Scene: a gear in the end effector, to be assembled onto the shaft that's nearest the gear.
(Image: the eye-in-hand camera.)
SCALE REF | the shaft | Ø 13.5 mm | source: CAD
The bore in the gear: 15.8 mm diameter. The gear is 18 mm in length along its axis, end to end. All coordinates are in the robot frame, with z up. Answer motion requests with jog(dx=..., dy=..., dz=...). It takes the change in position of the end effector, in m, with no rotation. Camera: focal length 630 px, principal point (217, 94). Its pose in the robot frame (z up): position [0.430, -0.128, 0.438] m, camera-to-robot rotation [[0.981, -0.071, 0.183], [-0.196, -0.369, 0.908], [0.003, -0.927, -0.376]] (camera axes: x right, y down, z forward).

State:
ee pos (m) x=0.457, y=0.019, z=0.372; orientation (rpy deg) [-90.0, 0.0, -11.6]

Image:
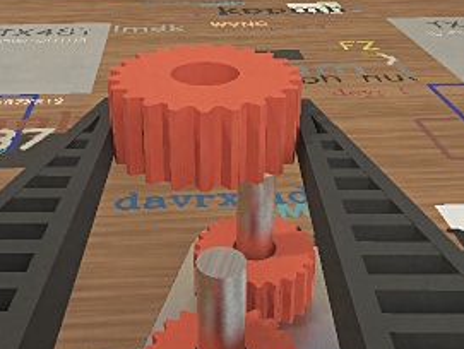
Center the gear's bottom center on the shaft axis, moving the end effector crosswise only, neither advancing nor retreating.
jog(dx=0.005, dy=0.002, dz=0.000)
